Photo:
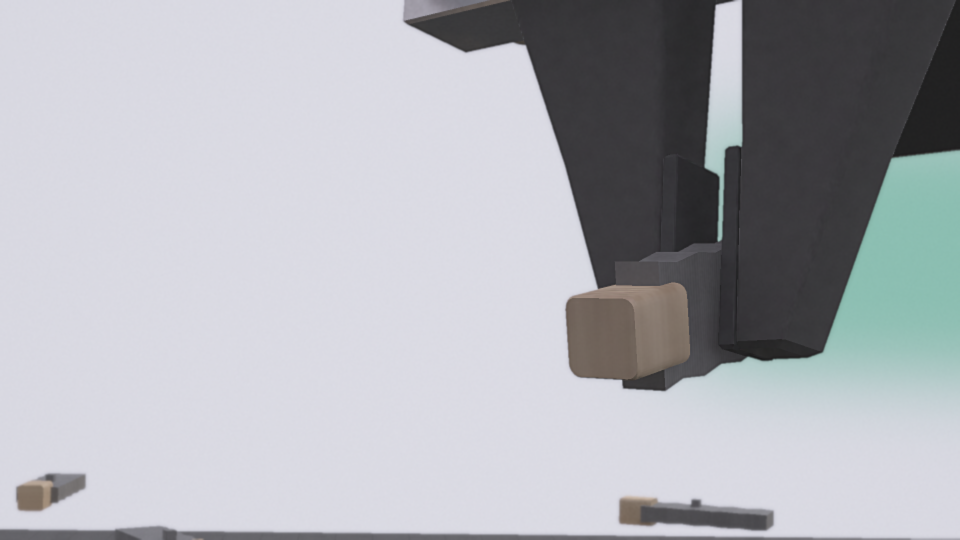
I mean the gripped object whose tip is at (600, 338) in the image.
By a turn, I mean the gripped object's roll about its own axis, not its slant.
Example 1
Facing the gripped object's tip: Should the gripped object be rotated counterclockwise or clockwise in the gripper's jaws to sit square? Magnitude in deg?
4.8 degrees counterclockwise
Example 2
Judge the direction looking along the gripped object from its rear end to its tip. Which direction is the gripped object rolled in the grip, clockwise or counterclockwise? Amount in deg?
4.8 degrees counterclockwise
